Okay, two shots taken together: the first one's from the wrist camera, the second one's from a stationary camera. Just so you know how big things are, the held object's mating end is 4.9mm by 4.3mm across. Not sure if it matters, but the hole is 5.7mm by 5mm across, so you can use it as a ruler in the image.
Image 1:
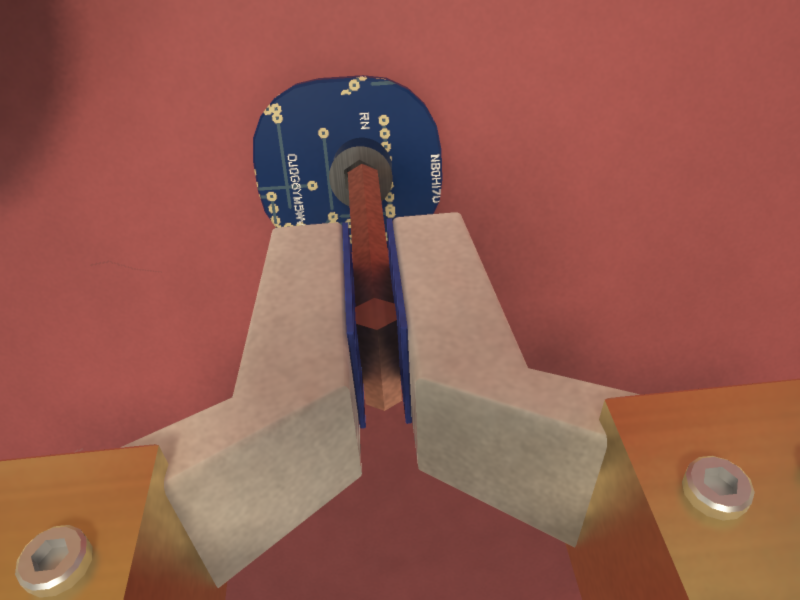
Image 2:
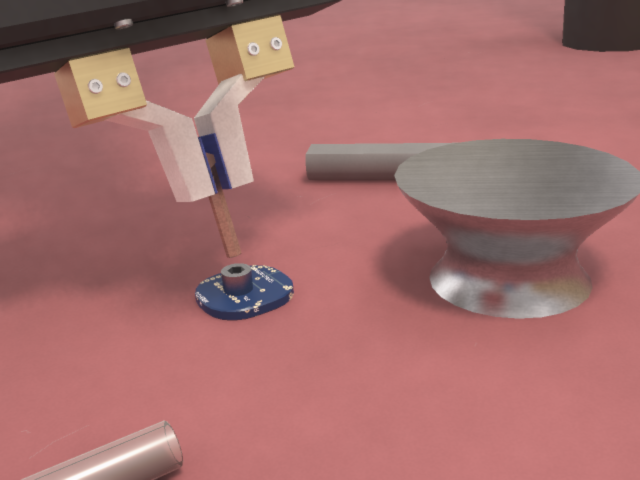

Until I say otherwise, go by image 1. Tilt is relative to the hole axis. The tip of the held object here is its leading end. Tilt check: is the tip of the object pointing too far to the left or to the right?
left
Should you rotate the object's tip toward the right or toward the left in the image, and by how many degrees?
Toward the right, 4.2°
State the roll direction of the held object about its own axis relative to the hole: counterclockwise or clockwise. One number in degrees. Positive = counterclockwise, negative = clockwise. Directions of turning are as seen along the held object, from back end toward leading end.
-0.3
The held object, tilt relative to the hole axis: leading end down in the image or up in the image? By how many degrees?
up, 16.9°
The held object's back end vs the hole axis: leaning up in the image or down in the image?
down
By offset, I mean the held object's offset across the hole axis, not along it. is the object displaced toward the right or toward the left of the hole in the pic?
toward the right
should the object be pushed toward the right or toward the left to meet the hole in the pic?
toward the left
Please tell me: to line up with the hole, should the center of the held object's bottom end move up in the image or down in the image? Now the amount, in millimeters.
down, 1.6 mm
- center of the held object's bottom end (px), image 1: (363, 177)
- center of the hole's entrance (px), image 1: (360, 178)
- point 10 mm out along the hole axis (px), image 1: (358, 196)
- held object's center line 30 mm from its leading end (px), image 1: (376, 322)
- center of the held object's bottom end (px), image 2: (234, 255)
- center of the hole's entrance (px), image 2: (236, 270)
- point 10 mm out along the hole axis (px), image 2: (232, 241)
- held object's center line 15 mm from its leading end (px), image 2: (220, 210)
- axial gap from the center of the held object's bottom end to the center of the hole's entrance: 5.9 mm
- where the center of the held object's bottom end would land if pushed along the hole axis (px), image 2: (236, 272)
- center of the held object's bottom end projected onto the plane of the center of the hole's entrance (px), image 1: (364, 168)
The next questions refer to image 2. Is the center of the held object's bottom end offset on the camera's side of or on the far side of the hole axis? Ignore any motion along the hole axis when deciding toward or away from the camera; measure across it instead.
camera's side
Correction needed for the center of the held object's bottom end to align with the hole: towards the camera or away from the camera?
away
